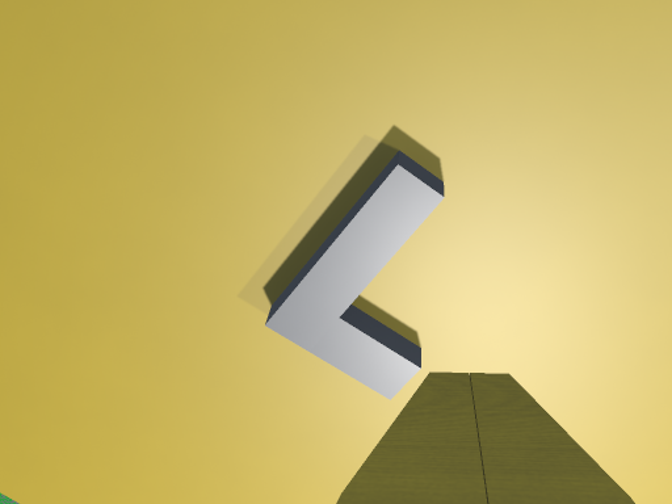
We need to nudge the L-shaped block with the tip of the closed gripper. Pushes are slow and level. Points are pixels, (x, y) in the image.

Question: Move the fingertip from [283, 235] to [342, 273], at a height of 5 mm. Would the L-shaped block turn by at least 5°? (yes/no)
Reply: no
